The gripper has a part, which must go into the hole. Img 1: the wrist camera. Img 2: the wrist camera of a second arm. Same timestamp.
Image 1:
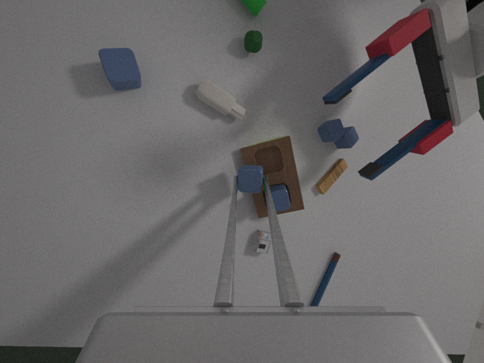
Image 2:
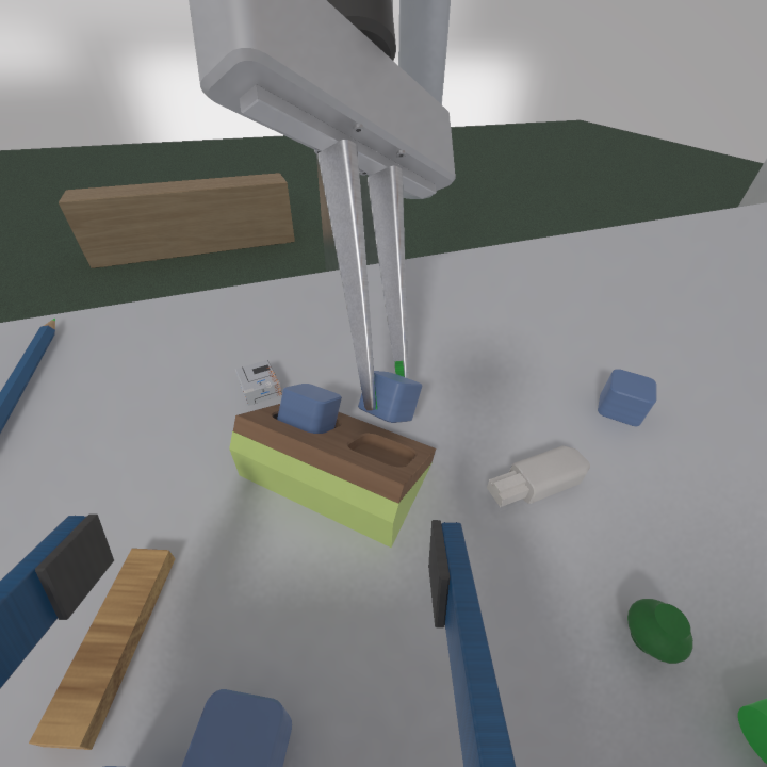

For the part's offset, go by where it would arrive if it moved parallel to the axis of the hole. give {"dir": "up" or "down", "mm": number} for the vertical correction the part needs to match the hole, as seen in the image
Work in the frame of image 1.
{"dir": "up", "mm": 15}
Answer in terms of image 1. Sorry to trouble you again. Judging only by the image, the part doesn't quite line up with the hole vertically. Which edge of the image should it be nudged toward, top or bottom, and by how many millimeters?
Top, 15 mm
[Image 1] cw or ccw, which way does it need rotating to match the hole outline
ccw
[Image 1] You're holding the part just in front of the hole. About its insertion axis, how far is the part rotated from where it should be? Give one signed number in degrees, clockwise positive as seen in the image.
+15°
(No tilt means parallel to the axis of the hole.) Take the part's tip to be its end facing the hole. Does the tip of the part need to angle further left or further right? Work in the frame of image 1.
Further left
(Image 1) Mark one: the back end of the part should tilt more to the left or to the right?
right
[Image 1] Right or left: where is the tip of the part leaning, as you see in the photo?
right
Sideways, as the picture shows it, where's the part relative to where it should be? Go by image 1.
Too far left
